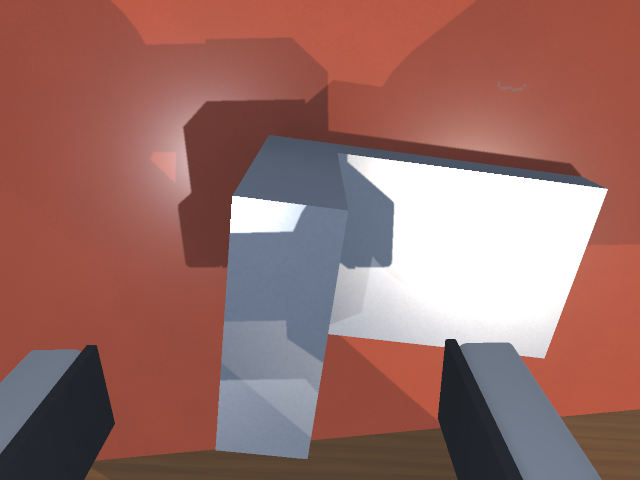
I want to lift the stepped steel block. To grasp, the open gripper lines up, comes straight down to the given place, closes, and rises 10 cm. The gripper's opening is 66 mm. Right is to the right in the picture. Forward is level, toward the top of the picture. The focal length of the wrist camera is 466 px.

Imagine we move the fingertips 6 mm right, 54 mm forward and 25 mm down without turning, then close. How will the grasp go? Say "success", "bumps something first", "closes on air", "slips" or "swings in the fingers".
closes on air

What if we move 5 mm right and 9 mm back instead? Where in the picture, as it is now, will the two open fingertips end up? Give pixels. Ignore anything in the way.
(141, 420) and (462, 415)

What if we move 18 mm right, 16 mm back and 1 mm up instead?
(204, 449) and (519, 444)

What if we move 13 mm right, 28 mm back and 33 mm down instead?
(218, 387) and (449, 384)
